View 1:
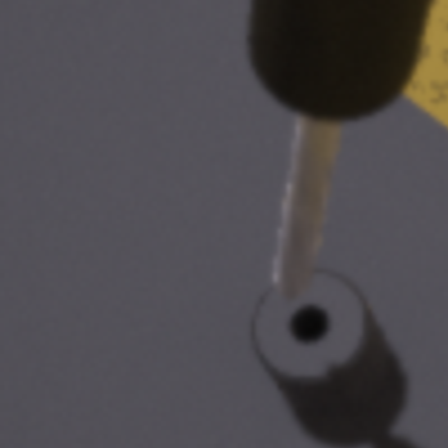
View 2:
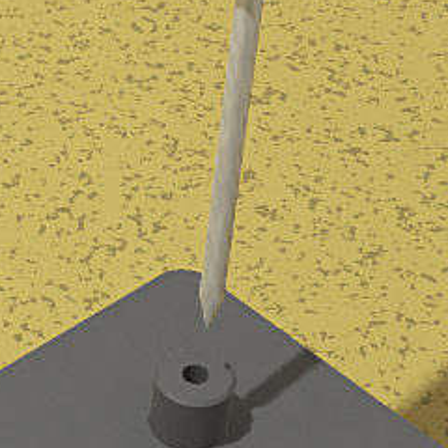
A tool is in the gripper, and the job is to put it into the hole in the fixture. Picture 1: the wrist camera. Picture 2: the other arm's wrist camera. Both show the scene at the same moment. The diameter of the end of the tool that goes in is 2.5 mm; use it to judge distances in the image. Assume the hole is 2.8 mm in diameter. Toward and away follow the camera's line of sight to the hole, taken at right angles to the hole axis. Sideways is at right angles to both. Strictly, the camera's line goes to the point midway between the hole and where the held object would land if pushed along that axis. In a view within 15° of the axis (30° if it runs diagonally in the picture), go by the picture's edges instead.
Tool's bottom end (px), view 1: (289, 298)
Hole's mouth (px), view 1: (309, 324)
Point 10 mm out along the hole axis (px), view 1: (278, 272)
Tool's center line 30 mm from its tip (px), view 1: (323, 103)
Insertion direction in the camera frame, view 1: [0.16, 0.36, 0.92]
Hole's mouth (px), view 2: (195, 374)
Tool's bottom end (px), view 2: (207, 328)
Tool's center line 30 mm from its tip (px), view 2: (245, 32)
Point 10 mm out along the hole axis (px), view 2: (205, 302)
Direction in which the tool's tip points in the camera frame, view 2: [-0.04, 0.87, 0.50]
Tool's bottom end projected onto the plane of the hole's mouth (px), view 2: (201, 374)
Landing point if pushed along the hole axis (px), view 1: (309, 332)
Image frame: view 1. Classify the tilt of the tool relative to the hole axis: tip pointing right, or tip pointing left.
Left
